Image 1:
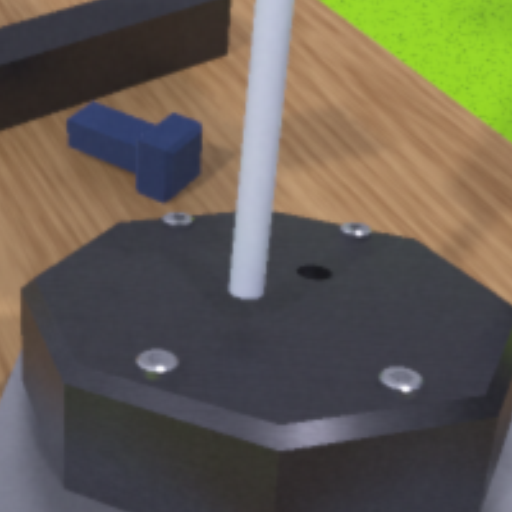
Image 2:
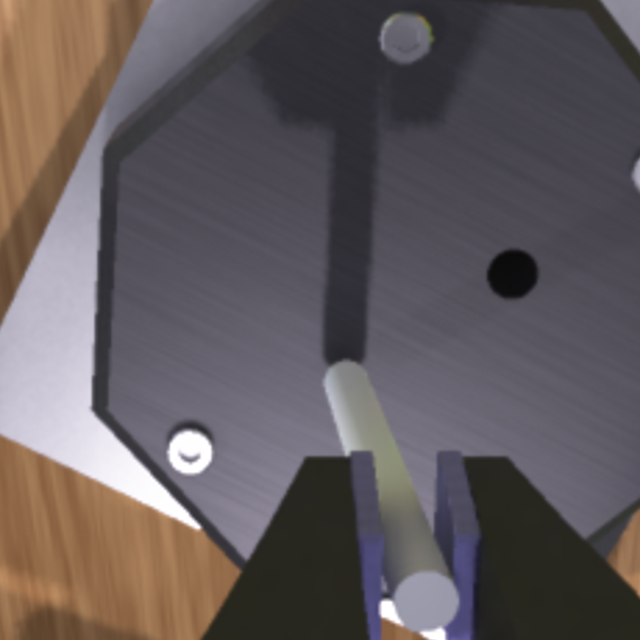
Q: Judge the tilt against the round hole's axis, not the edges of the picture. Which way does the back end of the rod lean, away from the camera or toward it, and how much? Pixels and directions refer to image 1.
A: Away from the camera, 4 degrees.
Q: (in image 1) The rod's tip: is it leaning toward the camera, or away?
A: toward
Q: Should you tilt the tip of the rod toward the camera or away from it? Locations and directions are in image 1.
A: away
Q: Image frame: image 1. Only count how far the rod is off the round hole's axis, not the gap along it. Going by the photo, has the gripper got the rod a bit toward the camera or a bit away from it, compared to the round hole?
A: A bit toward the camera, 16.4 mm.
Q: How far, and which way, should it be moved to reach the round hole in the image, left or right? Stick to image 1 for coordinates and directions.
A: 8.3 mm right
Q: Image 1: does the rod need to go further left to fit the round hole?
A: no
